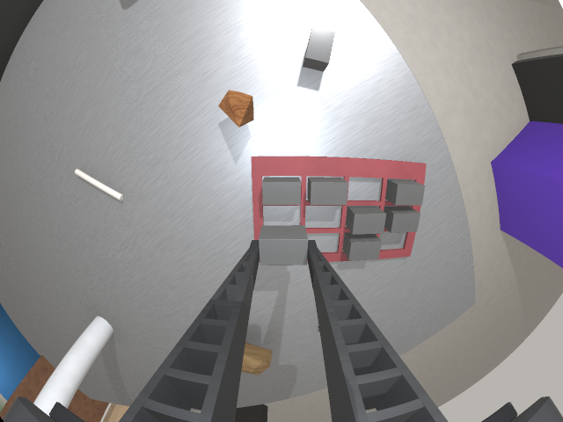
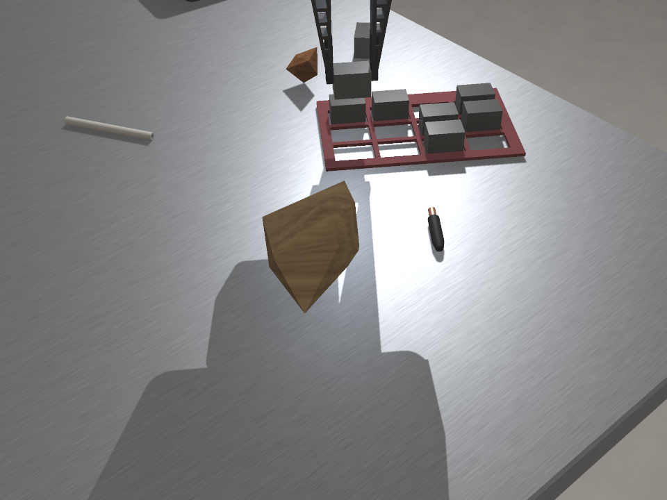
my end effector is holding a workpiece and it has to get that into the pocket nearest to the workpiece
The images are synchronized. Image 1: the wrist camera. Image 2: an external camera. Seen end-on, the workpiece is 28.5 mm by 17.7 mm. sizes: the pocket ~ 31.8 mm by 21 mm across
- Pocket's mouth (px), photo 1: (281, 217)
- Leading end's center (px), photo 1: (283, 237)
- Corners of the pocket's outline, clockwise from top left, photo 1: (262, 205), (300, 205), (300, 229), (263, 229)
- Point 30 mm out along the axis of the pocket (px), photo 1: (281, 232)
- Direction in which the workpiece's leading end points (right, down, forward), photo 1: [0.00, -0.30, 0.96]
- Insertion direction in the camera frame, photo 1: [0.00, -0.30, 0.96]
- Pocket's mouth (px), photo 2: (350, 133)
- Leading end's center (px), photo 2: (351, 92)
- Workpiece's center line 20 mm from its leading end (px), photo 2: (351, 69)
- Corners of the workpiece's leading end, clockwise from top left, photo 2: (332, 87), (368, 85), (371, 97), (334, 99)
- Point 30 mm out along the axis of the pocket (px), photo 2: (350, 101)
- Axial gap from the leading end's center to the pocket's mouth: 38.6 mm
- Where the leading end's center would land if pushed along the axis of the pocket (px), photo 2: (352, 133)
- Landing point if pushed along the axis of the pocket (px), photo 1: (283, 217)
